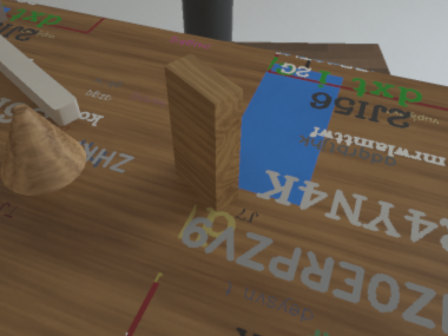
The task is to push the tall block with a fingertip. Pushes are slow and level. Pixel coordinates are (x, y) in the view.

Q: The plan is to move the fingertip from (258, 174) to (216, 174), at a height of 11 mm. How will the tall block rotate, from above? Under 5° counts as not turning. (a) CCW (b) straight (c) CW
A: c
